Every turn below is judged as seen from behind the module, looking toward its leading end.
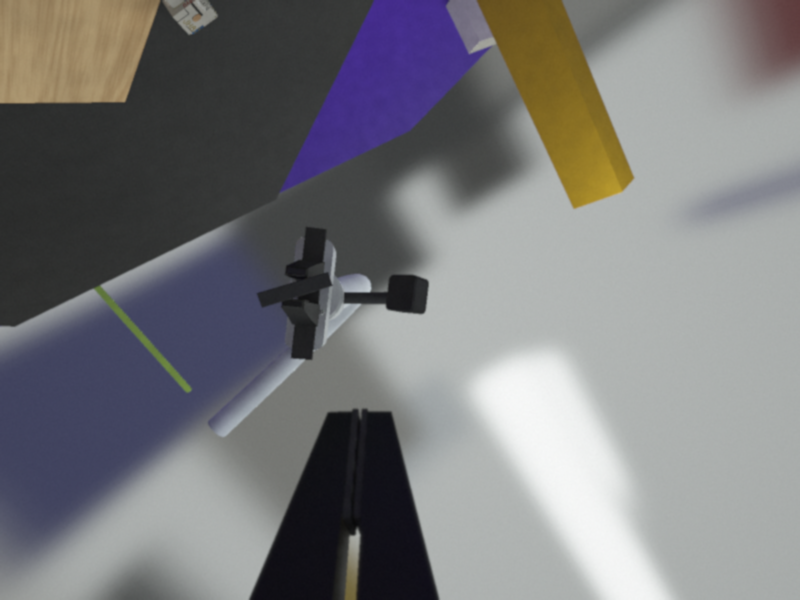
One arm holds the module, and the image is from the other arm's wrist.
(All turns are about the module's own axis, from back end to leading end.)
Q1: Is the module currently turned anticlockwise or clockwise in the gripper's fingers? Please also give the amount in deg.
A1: 25 deg clockwise
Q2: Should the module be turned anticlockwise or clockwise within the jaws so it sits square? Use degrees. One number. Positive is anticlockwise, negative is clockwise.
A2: 25
